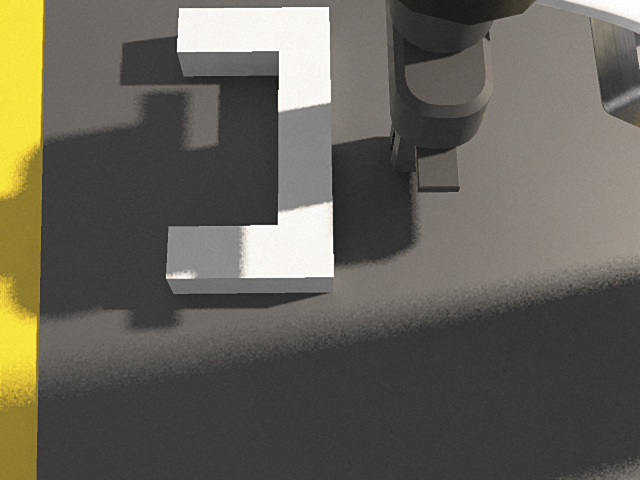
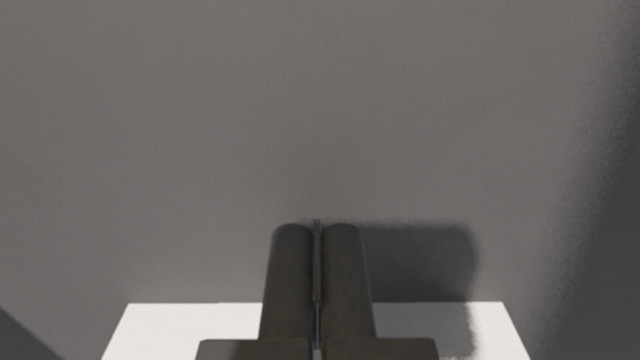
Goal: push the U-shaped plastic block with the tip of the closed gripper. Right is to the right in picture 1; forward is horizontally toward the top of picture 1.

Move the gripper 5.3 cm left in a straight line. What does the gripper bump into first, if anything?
The U-shaped plastic block
